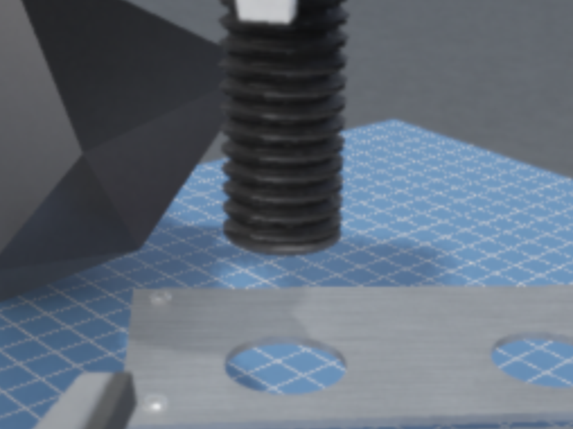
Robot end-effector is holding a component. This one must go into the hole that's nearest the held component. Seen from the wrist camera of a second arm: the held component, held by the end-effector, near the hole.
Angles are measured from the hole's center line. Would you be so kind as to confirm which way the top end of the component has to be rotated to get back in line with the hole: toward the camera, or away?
Toward
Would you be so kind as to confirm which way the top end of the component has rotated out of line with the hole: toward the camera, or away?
Away
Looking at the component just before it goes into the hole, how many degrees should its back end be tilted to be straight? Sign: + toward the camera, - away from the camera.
+2°
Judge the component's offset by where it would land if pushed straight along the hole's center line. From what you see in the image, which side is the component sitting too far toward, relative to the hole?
The left
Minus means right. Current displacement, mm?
0.7 mm
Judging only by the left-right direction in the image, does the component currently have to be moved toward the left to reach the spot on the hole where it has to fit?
No
